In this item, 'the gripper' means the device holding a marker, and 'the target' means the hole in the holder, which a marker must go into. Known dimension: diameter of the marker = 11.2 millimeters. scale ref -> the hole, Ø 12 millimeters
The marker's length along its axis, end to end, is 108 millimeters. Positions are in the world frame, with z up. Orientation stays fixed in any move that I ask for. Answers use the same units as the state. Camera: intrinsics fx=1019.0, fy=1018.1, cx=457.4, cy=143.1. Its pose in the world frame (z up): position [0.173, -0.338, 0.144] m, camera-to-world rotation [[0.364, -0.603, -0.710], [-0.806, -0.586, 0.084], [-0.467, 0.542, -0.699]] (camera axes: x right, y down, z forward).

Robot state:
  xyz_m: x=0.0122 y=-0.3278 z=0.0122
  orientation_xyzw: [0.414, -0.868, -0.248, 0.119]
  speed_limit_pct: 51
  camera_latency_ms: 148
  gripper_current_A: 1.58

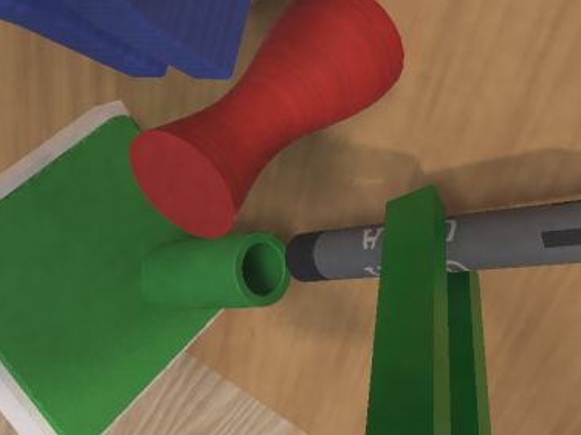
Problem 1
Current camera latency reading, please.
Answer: 148 ms
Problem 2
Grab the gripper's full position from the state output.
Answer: x=0.0122 y=-0.3278 z=0.0122
